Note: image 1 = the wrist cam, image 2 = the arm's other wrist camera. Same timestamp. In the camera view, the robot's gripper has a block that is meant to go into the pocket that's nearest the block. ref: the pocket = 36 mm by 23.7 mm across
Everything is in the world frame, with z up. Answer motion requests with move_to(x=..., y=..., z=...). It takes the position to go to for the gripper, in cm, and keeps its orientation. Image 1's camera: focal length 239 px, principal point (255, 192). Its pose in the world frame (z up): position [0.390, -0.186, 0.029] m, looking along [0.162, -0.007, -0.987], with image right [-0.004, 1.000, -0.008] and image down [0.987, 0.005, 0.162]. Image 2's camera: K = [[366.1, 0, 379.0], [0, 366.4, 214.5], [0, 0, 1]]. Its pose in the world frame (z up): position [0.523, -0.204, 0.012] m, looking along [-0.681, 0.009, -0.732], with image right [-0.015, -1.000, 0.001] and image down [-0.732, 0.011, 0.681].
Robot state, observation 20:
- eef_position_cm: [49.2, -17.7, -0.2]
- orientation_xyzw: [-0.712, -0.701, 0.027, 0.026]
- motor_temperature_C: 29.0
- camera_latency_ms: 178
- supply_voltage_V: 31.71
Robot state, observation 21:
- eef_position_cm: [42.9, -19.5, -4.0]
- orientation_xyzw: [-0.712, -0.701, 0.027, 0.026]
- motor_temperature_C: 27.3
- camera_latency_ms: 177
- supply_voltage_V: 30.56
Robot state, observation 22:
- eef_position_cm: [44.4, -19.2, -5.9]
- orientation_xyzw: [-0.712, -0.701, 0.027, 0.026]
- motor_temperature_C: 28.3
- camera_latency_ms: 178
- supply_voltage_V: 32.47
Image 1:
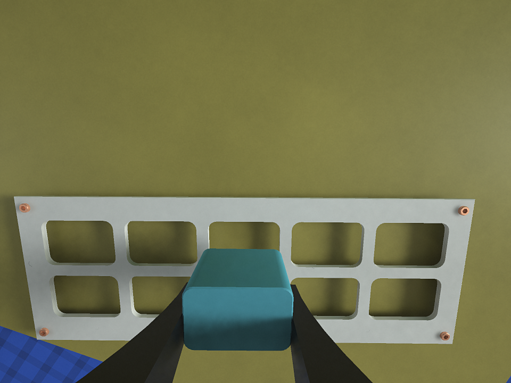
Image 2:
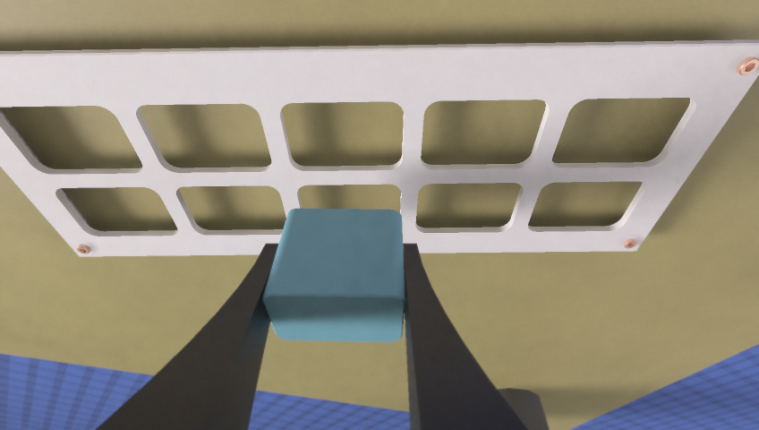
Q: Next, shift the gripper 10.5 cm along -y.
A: move_to(x=44.4, y=-29.7, z=-5.9)

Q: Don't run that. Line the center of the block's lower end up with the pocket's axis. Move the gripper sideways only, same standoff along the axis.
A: move_to(x=43.8, y=-19.2, z=-5.9)
